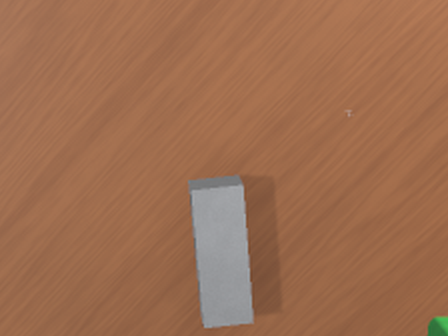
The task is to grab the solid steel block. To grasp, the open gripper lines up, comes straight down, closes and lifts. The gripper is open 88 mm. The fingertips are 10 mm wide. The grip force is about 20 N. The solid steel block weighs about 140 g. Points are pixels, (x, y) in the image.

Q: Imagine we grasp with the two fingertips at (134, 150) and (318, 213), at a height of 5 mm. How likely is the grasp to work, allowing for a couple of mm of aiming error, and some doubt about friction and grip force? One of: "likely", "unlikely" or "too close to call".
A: too close to call
